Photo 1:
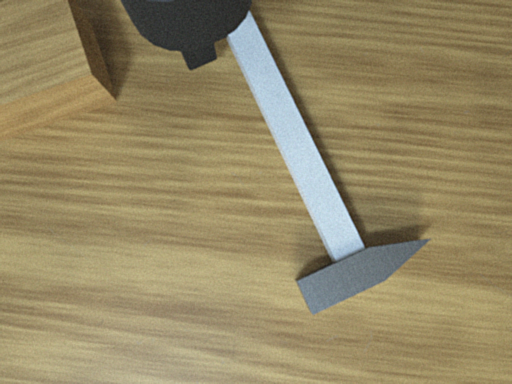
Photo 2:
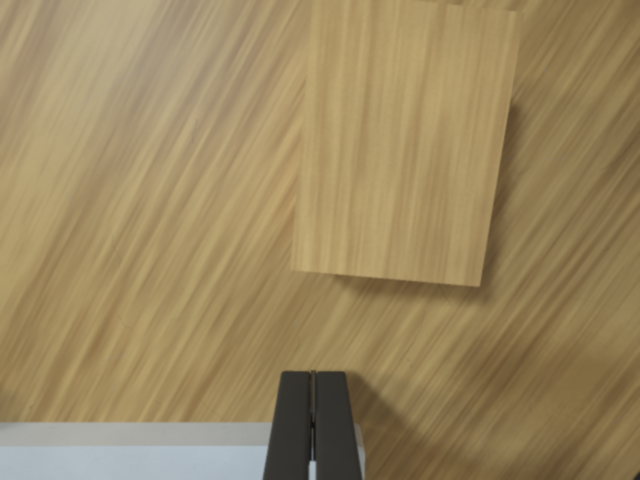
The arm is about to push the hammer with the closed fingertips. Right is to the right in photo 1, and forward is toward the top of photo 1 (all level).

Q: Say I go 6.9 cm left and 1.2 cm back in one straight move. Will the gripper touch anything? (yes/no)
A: yes
